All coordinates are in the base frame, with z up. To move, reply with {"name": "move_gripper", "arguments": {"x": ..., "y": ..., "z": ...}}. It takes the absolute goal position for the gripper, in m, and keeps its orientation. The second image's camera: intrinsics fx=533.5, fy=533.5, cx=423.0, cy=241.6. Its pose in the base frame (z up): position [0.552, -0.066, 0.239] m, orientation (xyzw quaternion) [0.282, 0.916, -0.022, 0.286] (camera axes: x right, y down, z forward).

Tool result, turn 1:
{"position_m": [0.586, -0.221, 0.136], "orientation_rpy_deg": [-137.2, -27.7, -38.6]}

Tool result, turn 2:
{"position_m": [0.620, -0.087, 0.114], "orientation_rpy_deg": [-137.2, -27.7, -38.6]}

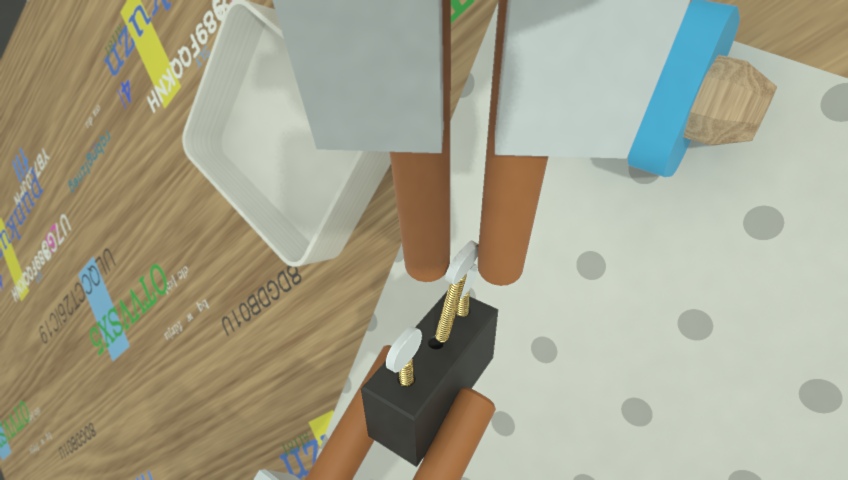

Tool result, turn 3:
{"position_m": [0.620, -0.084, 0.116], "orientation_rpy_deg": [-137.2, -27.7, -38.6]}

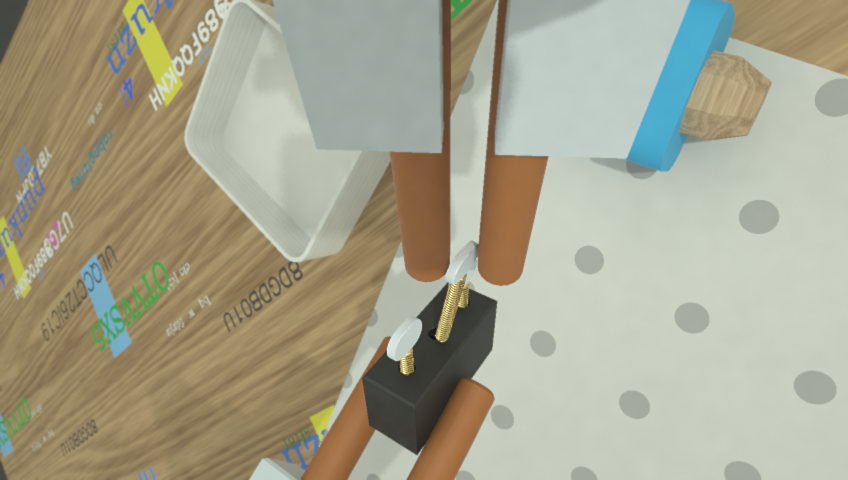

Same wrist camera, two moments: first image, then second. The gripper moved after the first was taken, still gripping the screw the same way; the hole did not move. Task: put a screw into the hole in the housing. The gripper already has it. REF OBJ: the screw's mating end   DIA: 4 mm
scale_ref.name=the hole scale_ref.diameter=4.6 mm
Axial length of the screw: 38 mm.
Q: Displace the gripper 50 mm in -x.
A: {"name": "move_gripper", "arguments": {"x": 0.570, "y": -0.084, "z": 0.116}}
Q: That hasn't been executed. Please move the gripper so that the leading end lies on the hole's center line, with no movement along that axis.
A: {"name": "move_gripper", "arguments": {"x": 0.621, "y": -0.087, "z": 0.115}}
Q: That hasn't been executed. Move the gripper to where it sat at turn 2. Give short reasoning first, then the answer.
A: Now at [0.620, -0.084, 0.116]
Move by [0.000, -0.003, -0.002]
x: 0.620 + 0.000 = 0.620
y: -0.084 - 0.003 = -0.087
z: 0.116 - 0.002 = 0.114
So: {"name": "move_gripper", "arguments": {"x": 0.620, "y": -0.087, "z": 0.114}}
